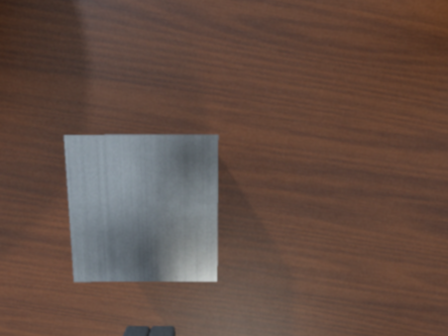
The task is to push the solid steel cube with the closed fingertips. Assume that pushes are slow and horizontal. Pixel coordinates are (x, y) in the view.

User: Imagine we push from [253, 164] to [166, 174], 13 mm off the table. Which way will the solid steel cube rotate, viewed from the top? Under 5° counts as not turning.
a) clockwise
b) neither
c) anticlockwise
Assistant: c
